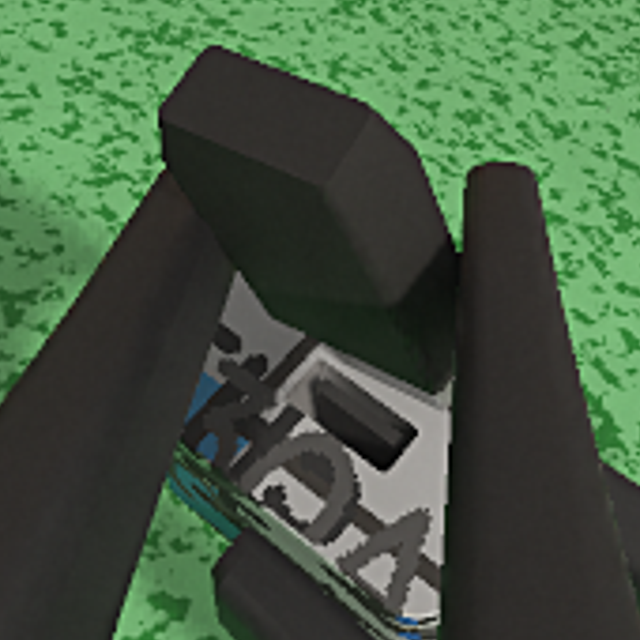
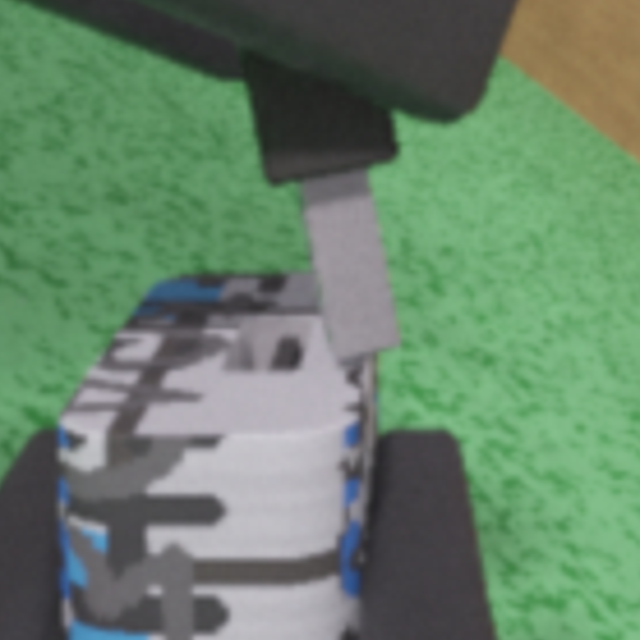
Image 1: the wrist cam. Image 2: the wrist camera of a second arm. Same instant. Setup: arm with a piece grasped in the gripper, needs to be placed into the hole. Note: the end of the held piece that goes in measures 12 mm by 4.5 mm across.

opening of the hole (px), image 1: (351,414)
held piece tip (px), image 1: (403,366)
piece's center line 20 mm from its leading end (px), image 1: (353,274)
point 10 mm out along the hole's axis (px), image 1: (342,359)
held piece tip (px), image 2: (360,336)
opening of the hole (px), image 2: (269,344)
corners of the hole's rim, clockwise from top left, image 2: (243,319), (315,319), (299,372), (219,372)
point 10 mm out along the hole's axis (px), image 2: (268,199)
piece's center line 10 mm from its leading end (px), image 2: (332,191)
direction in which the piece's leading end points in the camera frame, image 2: [0.19, 0.98, 0.06]
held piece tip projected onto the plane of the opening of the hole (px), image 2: (360,349)
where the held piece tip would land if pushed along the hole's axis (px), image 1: (404,371)
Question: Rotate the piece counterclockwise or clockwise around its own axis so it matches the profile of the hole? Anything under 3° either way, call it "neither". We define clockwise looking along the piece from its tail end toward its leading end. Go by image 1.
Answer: clockwise
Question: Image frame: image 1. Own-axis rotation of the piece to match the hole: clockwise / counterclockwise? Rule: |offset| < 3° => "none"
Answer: clockwise
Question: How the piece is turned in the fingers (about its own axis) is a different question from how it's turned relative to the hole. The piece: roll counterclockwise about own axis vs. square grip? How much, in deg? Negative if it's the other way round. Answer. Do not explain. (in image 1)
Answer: -28
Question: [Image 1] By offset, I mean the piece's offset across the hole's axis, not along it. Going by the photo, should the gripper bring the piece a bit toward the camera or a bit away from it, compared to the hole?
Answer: A bit toward the camera, 3.2 mm.
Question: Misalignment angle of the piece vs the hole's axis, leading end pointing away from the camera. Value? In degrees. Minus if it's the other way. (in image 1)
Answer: 5
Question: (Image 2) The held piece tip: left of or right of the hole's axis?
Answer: right
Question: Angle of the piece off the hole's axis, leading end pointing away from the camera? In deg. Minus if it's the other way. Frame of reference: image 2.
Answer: -4
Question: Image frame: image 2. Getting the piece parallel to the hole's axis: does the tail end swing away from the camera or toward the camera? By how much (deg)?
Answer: 4° toward
